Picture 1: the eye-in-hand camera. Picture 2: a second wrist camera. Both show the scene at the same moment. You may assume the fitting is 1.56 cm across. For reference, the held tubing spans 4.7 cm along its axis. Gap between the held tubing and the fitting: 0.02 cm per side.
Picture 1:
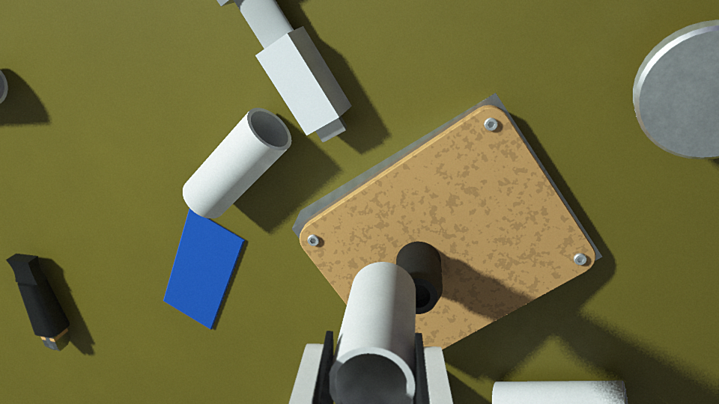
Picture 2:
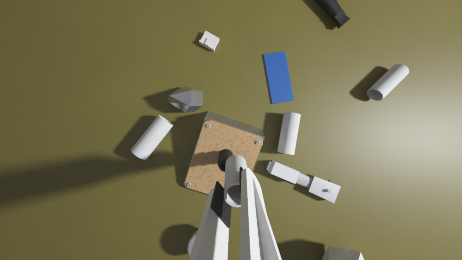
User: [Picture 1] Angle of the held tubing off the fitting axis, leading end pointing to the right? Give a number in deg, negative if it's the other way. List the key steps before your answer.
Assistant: Leading end at (383, 291)
30 mm back along its center line: (376, 344)
If it were straight, that would be at (375, 346)
The difference has a component of 1.4 px to the right
At about 4.04 px/mm, that's 1.4 / 4.04 = 0.3 mm
Its rear end leans asin(0.3 / 30) = 1° that way, so its leading end points to the left
Answer: -1
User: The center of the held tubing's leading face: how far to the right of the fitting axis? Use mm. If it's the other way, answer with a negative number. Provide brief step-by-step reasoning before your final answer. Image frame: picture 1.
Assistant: Leading end at (383, 291), fitting at (417, 296)
Gap along the axis ≈ 3.3 mm
Pushed straight on, it lands at (384, 286)
Its miss has a component of 33.8 px to the left
Scale that way ≈ 3.31 px/mm
Offset = 33.8 / 3.31 = 10.2 mm
Answer: -10.2
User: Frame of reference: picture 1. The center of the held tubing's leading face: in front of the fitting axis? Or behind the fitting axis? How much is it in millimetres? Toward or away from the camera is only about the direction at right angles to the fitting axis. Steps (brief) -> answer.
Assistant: Picture 1: leading end at (383, 291), fitting at (417, 296)
Picture 2: leading end at (235, 164), fitting at (225, 166)
Let g be the gap along the axis, d the offset away from picture 1's camera, and s the offset to the right in picture 1
s ≈ -10.2 mm
In picture 1 it looks -1.1 mm out along the axis: 0.46 g + 0.89 d + 0.06 s = -1.1
In picture 2 it looks -2.3 mm out along the axis: 0.42 g - 0.74 d + 0.53 s = -2.3
Solving: g = 3.4 mm, d = -2.3 mm
Answer: 2.3 mm in front
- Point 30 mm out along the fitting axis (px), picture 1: (415, 351)
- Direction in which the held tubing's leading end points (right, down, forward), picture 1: [0.10, -0.29, 0.95]
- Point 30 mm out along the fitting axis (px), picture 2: (224, 182)
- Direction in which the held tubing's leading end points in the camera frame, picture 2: [0.00, -0.27, 0.96]
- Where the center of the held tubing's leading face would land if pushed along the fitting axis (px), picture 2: (235, 162)
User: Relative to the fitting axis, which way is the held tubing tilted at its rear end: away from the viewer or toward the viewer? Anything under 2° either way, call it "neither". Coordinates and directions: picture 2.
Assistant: neither
